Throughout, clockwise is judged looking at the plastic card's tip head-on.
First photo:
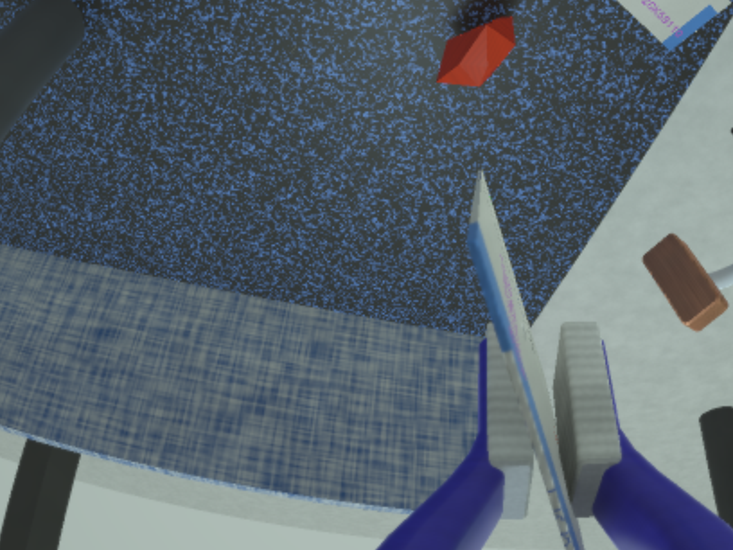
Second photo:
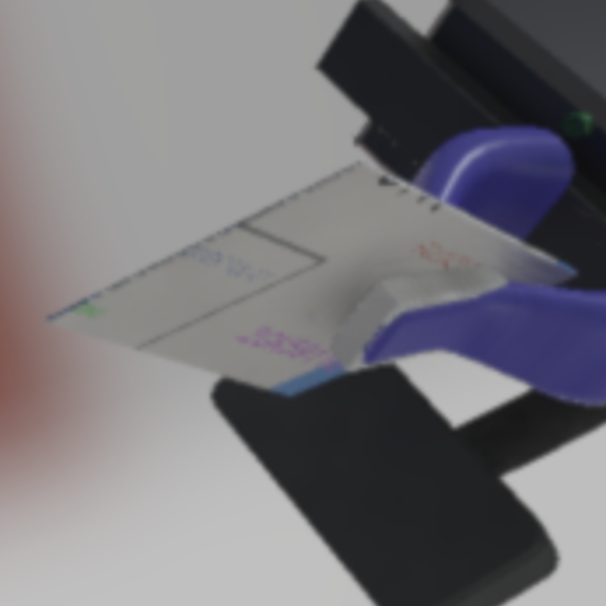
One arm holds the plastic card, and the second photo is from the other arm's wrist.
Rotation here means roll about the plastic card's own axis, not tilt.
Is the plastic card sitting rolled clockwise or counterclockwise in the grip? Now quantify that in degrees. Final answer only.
Clockwise, 17°

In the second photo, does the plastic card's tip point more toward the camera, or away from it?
Toward

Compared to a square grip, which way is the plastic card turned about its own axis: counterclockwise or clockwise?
Clockwise
